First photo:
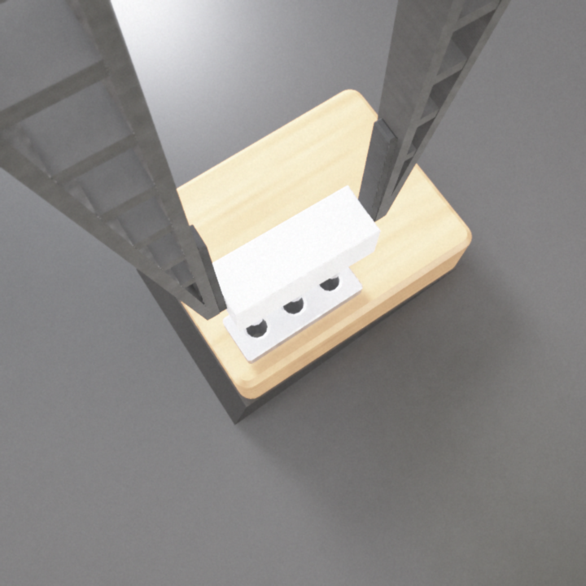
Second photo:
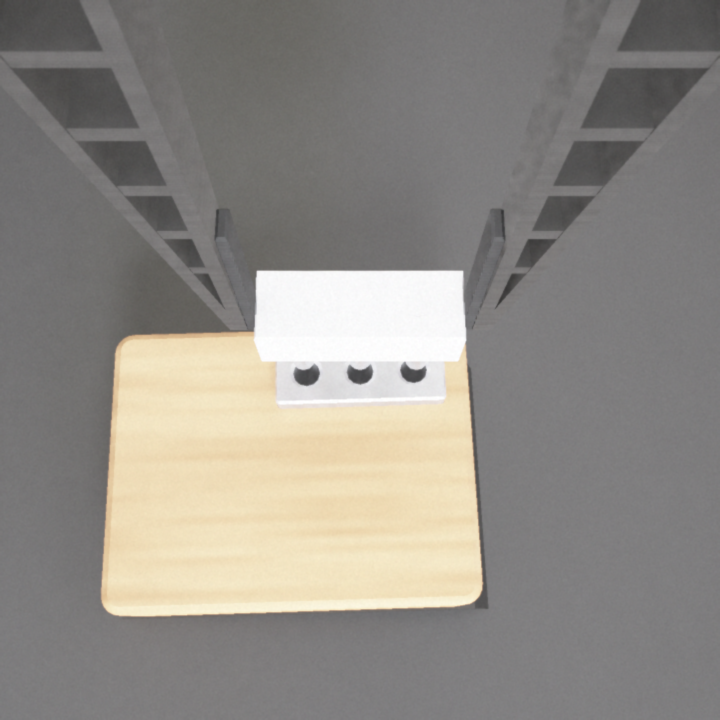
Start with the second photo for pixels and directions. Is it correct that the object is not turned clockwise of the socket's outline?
No
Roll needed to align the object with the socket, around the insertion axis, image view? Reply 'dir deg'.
ccw 2
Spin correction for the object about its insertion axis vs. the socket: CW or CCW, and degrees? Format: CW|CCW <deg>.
CCW 2
